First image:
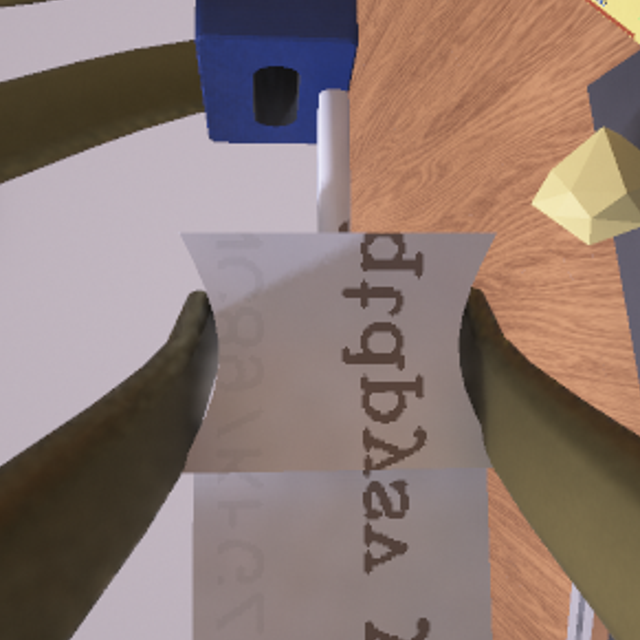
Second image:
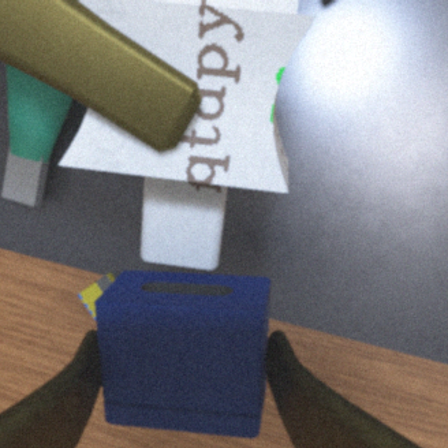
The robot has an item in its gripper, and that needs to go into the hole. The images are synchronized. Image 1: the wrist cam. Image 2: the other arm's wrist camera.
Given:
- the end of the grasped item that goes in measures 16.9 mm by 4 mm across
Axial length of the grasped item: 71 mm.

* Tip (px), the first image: (332, 109)
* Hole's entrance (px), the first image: (275, 98)
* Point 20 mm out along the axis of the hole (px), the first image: (277, 235)
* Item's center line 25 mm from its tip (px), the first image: (334, 290)
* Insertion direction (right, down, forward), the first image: [-0.03, -0.97, 0.23]
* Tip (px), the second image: (179, 262)
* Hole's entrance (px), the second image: (186, 288)
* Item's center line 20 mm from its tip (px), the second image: (186, 168)
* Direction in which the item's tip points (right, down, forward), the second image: [-0.09, 0.90, 0.43]
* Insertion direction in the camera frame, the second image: [0.01, 0.91, 0.41]
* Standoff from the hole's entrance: 3 mm
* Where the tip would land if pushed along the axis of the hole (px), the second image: (179, 275)
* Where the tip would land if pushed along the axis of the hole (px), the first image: (331, 89)
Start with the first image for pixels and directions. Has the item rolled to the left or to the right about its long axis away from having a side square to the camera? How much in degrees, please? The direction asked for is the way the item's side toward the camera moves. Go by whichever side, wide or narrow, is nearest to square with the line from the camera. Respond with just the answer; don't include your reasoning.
2.0° right
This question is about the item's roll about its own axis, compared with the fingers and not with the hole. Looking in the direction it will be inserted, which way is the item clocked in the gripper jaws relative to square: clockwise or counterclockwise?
Clockwise
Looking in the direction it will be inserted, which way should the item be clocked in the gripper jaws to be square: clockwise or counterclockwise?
Counterclockwise
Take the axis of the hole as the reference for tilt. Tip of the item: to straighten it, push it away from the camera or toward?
Away
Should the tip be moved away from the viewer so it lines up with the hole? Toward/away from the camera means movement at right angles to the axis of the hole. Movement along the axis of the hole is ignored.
Yes
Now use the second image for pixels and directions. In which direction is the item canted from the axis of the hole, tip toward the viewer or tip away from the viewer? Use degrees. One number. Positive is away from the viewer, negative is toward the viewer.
1.5
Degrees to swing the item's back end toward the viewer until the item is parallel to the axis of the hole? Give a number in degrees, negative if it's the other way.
-1.5
